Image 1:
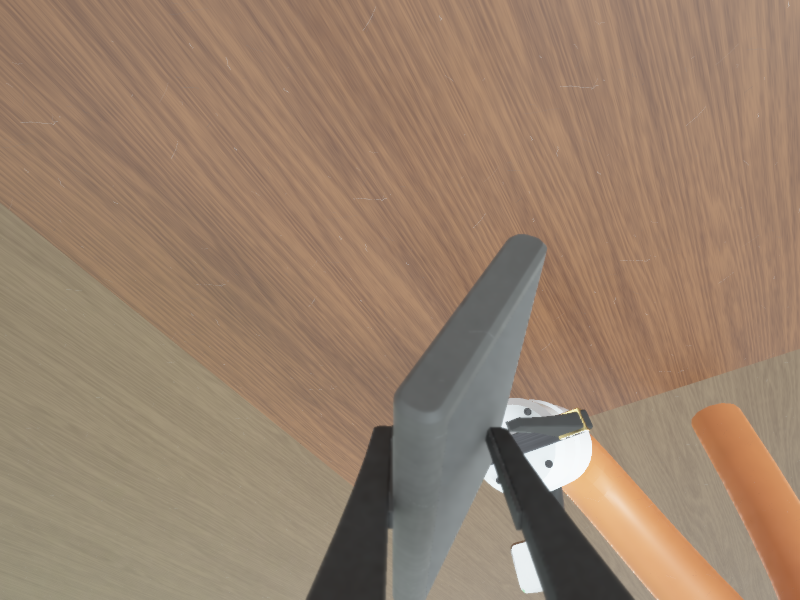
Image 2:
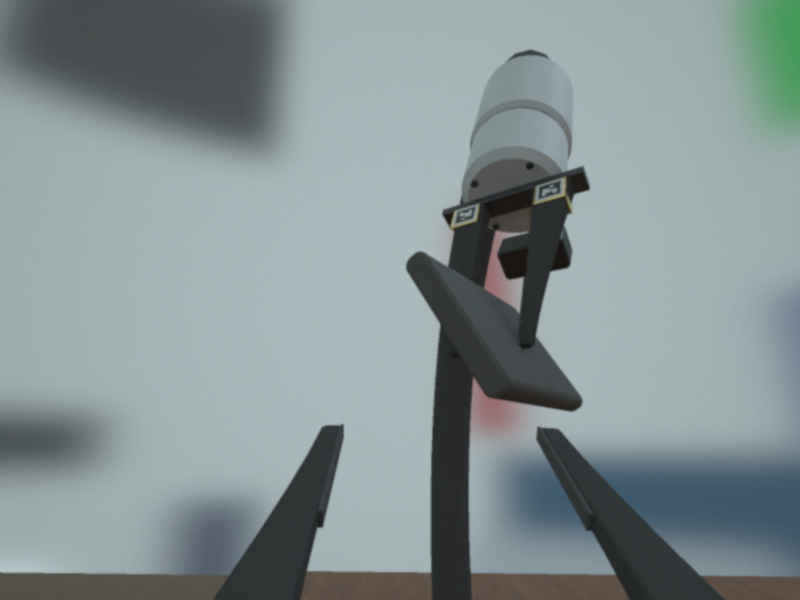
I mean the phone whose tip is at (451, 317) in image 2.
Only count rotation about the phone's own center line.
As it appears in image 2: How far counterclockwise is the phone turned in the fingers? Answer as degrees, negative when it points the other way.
30

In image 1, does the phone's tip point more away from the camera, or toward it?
Away
